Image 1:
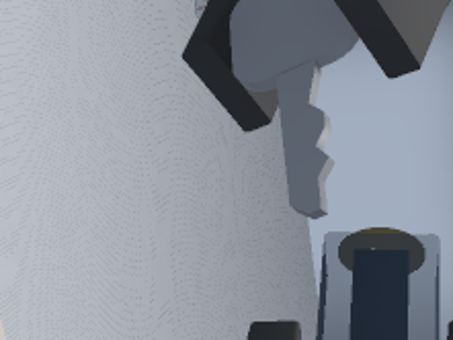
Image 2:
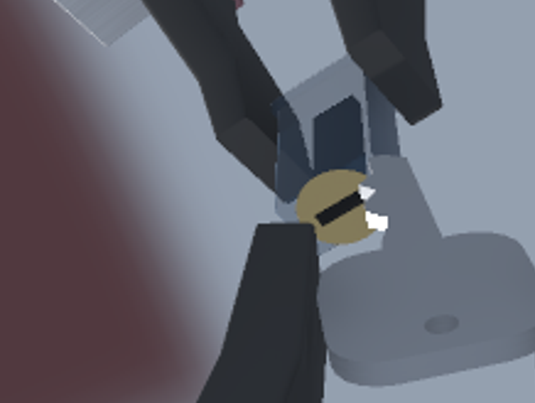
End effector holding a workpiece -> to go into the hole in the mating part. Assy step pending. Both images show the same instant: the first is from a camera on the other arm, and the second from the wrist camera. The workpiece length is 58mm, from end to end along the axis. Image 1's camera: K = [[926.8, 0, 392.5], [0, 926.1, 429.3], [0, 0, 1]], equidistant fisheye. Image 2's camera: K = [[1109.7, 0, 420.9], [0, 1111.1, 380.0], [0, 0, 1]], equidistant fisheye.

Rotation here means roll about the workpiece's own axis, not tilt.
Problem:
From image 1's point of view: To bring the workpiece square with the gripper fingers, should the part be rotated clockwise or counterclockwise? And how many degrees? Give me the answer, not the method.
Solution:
Counterclockwise, 7°
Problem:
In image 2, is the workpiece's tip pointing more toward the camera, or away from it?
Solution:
Away
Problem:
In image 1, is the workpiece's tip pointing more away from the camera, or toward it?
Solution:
Toward
